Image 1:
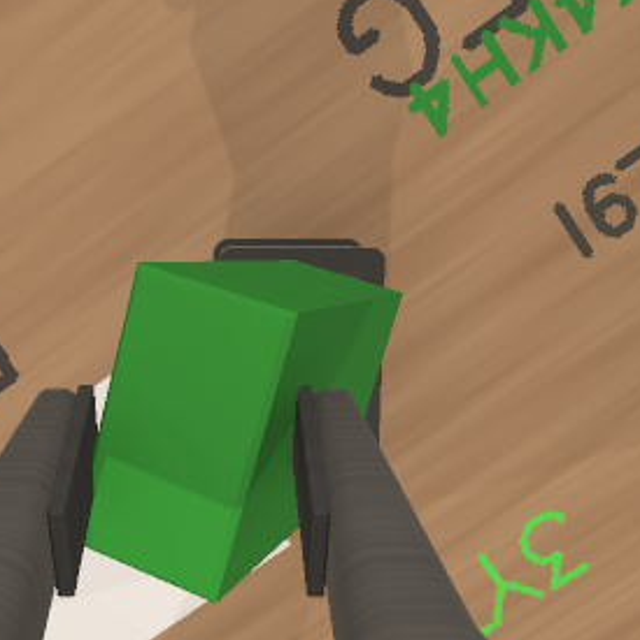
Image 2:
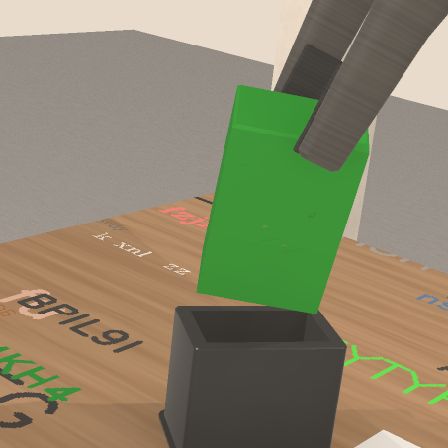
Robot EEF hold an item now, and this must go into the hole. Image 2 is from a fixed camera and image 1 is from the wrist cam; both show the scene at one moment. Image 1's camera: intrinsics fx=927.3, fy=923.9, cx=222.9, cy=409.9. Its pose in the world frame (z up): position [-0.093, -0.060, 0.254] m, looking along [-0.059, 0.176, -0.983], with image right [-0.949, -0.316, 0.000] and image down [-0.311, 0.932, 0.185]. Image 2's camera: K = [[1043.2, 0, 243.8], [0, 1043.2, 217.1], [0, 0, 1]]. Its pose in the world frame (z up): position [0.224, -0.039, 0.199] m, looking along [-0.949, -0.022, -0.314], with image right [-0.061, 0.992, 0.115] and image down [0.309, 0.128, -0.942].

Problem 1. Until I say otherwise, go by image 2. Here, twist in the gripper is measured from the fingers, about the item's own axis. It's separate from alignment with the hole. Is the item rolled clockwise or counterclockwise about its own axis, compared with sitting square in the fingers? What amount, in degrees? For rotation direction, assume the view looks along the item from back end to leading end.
Clockwise, 16°

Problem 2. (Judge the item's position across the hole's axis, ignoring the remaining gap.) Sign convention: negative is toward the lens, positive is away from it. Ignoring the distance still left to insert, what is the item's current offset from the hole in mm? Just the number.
2

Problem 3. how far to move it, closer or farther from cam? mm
closer, 2 mm

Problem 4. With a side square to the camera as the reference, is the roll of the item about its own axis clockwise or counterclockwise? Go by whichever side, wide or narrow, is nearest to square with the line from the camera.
Counterclockwise

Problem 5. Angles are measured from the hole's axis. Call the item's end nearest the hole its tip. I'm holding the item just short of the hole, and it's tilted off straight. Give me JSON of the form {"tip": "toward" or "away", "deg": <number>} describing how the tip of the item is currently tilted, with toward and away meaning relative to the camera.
{"tip": "away", "deg": 21}

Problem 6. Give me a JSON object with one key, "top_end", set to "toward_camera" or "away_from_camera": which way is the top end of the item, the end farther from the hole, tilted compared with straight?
{"top_end": "toward_camera"}

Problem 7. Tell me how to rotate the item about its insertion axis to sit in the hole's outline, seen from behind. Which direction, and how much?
Counterclockwise, 15 degrees

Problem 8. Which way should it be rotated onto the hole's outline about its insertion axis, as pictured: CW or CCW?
CCW

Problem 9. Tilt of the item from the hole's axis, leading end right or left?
Left

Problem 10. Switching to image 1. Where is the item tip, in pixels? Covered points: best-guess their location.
[319, 374]

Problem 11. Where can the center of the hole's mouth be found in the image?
[300, 372]

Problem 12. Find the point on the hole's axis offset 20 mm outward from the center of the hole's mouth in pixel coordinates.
[308, 386]

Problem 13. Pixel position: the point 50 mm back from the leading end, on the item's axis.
[233, 411]

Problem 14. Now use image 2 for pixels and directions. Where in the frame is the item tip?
[258, 281]

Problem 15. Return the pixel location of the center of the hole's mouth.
[259, 325]

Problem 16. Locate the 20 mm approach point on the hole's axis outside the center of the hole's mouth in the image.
[266, 274]

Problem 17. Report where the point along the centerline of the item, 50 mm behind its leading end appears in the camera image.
[287, 172]

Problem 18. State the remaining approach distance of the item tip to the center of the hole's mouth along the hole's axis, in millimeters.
16 mm

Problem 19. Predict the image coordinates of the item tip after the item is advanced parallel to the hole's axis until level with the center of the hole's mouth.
[252, 322]

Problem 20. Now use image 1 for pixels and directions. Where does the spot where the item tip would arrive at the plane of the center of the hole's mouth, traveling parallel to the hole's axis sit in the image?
[312, 364]
